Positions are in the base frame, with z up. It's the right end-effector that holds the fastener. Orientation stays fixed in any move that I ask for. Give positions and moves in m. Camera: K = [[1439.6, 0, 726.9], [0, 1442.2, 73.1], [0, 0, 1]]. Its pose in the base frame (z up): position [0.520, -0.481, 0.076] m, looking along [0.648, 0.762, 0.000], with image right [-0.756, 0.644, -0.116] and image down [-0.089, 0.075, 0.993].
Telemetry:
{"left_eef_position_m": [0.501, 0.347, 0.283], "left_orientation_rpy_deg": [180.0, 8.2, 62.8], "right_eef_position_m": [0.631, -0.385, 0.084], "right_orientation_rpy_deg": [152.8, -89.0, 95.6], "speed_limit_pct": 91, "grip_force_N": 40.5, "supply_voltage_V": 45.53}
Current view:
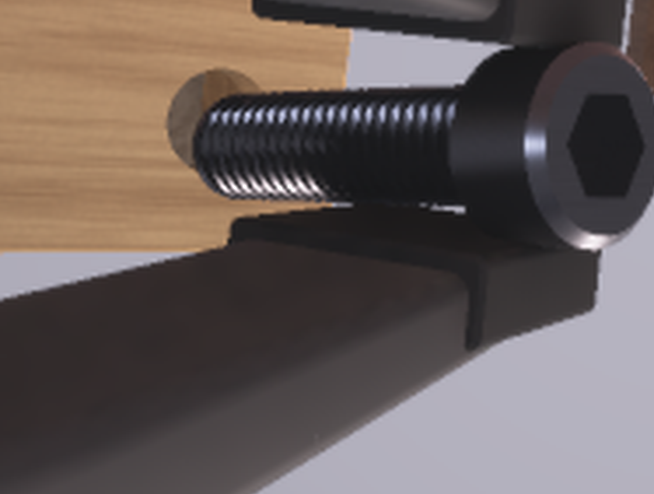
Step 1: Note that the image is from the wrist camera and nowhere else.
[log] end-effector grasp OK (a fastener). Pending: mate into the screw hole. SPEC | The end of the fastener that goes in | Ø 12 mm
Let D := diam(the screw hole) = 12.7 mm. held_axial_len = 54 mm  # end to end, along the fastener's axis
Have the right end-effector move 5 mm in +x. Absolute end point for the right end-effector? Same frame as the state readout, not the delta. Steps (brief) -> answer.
Now at [0.631, -0.385, 0.084]
Move by [0.005, 0.000, 0.000]
x: 0.631 + 0.005 = 0.636
y: -0.385 + 0.000 = -0.385
z: 0.084 + 0.000 = 0.084
=> [0.636, -0.385, 0.084]
